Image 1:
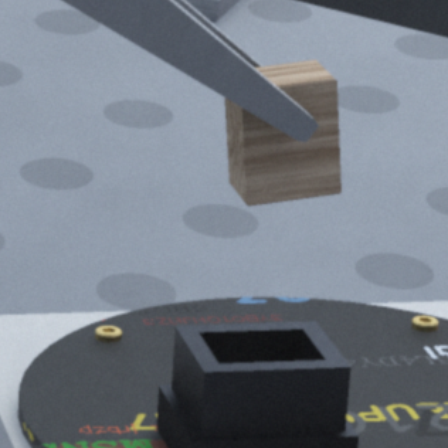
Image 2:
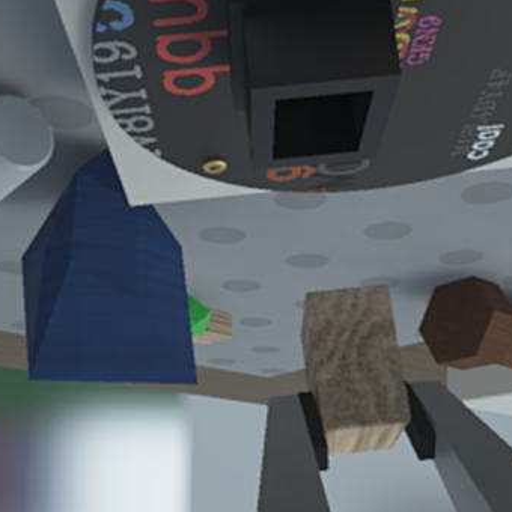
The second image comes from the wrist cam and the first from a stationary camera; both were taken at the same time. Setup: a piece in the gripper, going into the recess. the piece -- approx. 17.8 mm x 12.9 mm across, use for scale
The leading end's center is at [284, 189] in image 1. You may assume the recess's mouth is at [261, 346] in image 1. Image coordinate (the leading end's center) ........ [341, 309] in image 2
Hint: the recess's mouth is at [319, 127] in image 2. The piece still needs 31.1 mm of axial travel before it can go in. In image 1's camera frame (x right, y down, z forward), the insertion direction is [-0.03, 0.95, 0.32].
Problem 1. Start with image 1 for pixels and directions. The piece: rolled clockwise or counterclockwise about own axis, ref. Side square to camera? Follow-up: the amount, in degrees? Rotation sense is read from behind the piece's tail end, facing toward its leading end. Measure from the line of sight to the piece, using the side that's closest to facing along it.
Counterclockwise, 15°
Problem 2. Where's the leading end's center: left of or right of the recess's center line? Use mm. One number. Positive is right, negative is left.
2.2
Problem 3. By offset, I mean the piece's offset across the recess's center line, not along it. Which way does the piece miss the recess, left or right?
right
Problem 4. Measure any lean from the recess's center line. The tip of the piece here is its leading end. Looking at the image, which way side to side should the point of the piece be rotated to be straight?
Left
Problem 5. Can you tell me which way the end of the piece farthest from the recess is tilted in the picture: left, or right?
Left
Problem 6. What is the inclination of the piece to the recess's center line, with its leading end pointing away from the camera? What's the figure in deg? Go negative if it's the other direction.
2
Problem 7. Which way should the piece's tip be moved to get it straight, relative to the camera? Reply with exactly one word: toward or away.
toward
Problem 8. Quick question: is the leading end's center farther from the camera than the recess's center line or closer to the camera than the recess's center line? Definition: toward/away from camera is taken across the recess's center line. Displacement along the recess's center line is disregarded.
Farther
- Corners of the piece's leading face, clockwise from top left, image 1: [229, 184], [321, 172], [341, 194], [247, 207]
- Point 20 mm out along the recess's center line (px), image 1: [268, 246]
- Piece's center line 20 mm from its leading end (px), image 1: [280, 86]
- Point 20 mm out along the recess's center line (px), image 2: [334, 240]
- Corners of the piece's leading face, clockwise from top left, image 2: [305, 291], [387, 282], [373, 325], [300, 333]
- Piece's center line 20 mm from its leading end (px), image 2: [358, 427]
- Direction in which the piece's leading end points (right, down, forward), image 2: [-0.11, -0.95, 0.28]
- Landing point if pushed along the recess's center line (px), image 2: [319, 134]
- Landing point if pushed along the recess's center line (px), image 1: [273, 345]
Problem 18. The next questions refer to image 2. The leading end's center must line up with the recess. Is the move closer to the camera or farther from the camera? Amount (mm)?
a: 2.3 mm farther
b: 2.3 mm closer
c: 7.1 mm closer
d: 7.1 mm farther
b
